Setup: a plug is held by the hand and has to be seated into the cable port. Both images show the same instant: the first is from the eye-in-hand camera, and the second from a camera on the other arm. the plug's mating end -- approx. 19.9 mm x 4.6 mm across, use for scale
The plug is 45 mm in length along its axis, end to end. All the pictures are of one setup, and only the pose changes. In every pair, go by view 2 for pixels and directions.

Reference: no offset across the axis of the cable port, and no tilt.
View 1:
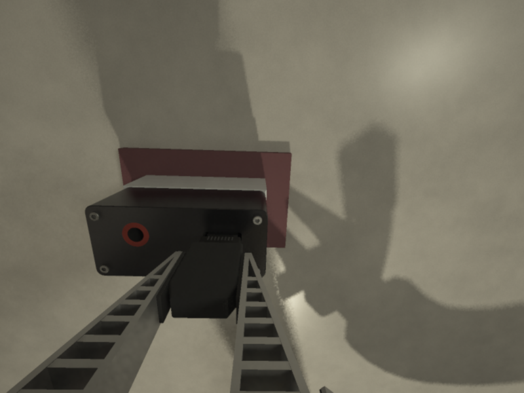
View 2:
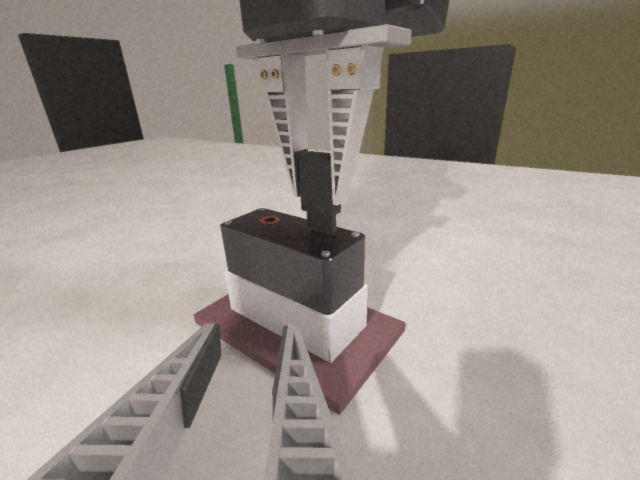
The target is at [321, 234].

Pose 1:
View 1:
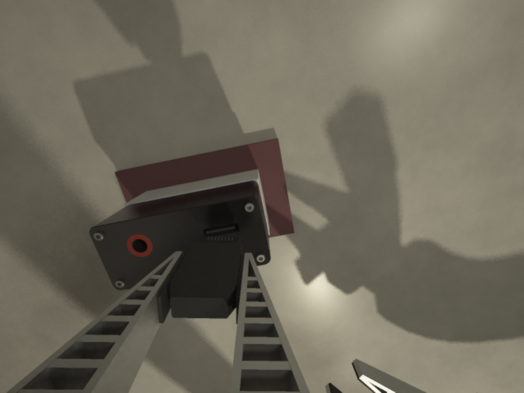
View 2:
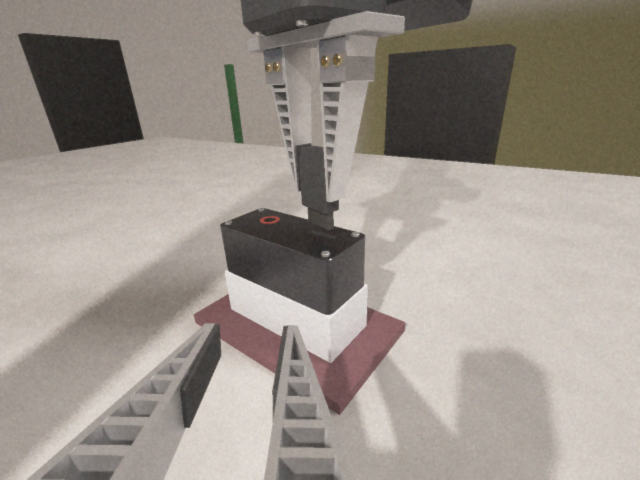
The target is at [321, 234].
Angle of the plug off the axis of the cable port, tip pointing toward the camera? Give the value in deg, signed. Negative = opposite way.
0

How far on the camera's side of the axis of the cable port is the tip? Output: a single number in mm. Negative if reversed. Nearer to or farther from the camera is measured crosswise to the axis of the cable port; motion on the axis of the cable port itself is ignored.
2.4

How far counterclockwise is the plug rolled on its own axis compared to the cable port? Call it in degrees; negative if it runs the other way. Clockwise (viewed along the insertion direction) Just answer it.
-13

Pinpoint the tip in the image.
[320, 224]

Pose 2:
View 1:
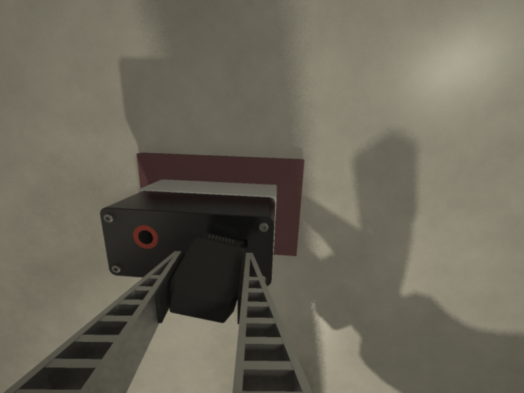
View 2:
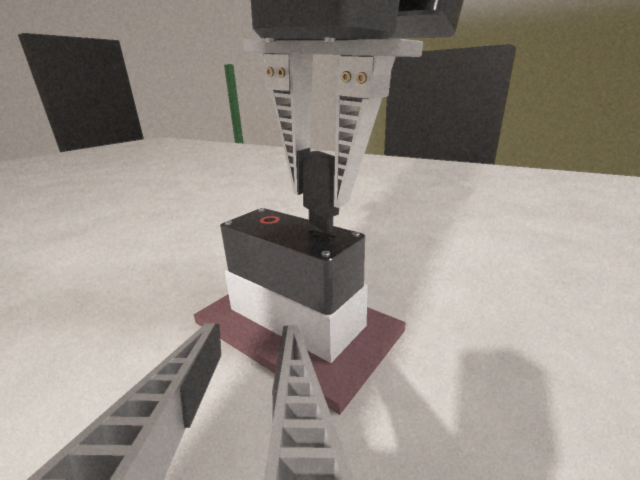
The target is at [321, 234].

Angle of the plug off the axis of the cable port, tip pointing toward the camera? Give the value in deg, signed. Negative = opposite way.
-4

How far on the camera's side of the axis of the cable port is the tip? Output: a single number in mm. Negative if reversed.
-4.0

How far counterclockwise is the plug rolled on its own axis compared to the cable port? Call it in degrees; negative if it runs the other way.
-14

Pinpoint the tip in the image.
[320, 226]

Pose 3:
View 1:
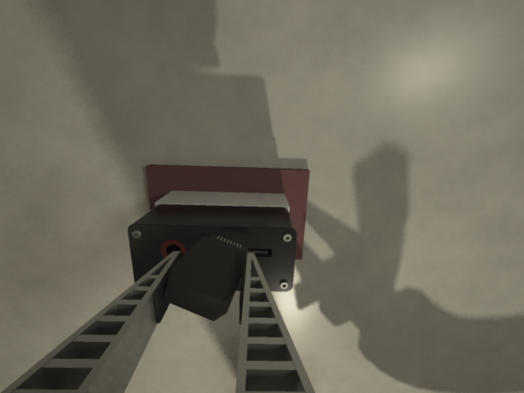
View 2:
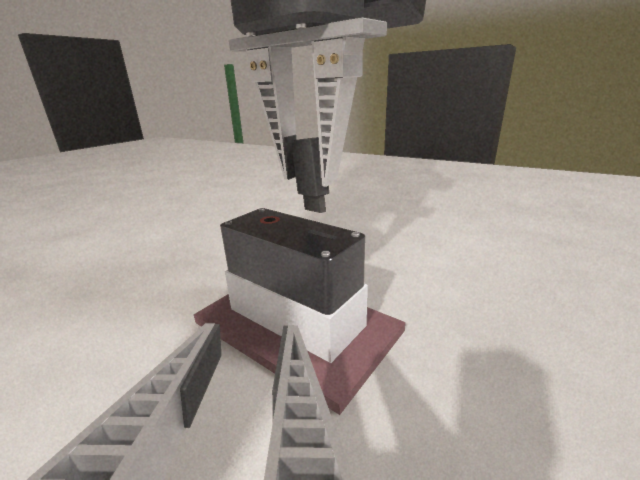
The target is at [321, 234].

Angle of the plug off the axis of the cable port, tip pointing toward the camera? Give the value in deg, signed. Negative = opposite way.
8

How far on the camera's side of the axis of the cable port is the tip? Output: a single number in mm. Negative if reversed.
-15.9

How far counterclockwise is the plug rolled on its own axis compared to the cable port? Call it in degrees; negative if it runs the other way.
-18

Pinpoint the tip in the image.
[315, 210]
